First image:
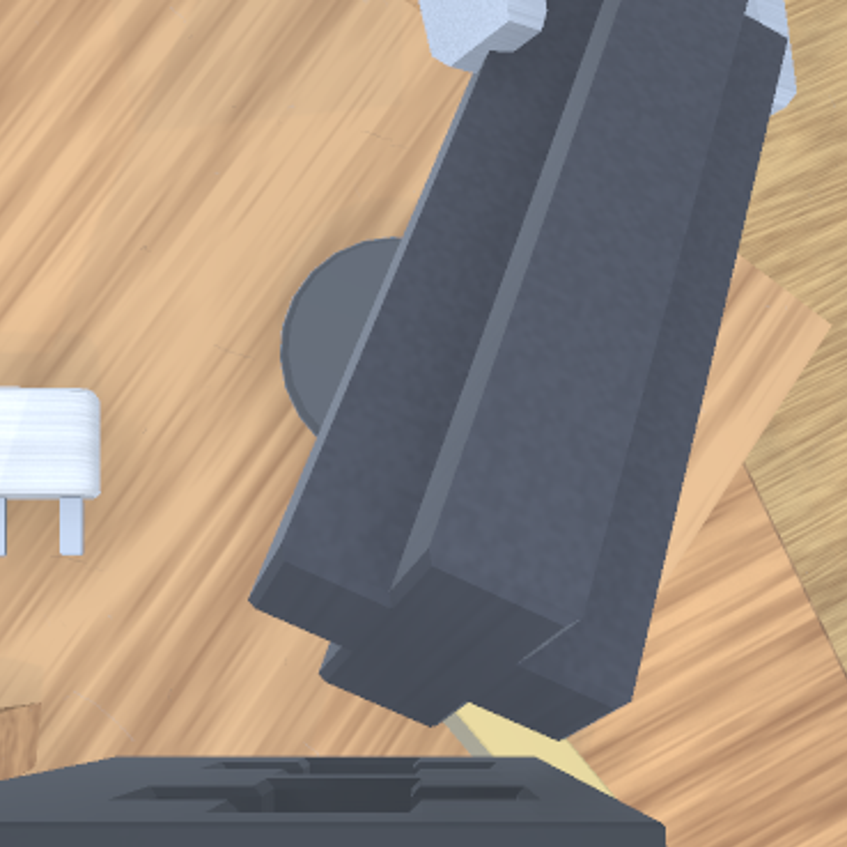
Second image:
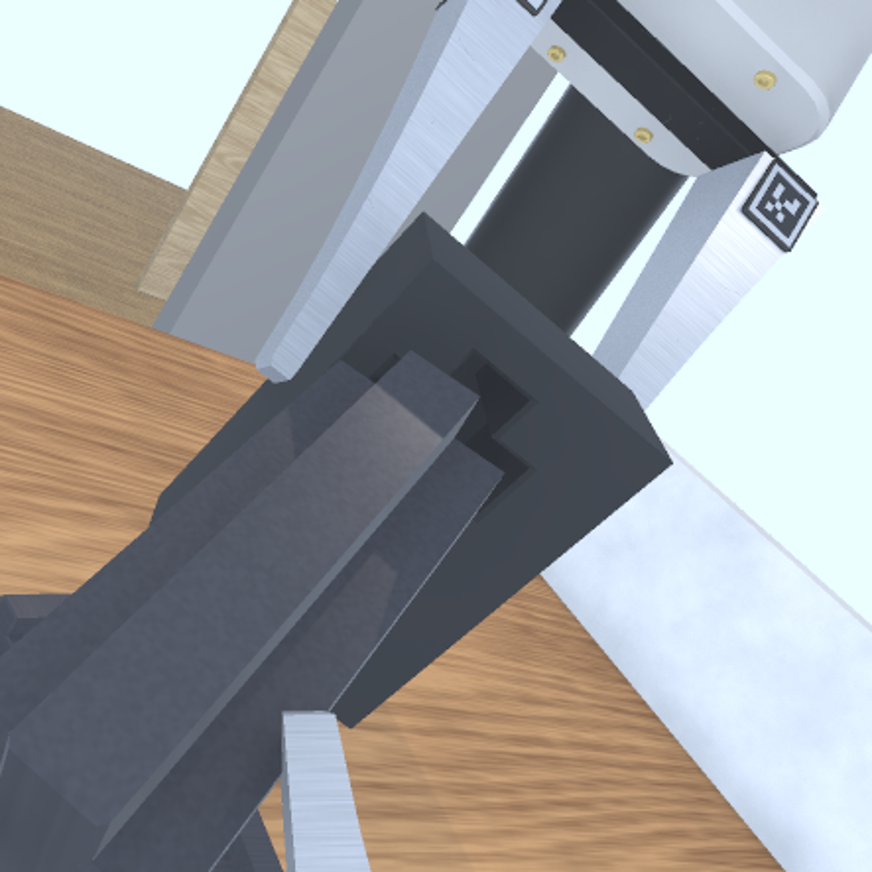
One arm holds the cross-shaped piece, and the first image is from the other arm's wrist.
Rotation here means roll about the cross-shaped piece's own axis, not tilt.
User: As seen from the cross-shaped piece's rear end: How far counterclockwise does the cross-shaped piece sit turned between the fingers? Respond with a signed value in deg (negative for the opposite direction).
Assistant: -19.5
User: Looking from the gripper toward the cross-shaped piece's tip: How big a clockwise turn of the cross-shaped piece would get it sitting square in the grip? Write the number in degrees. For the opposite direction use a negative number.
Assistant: -19.5
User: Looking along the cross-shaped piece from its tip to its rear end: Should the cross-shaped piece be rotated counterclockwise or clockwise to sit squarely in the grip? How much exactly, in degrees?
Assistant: clockwise, 19.5 degrees
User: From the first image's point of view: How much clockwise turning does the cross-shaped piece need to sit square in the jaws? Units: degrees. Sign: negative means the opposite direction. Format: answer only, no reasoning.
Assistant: 19.5
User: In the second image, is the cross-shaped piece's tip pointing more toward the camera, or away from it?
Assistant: away
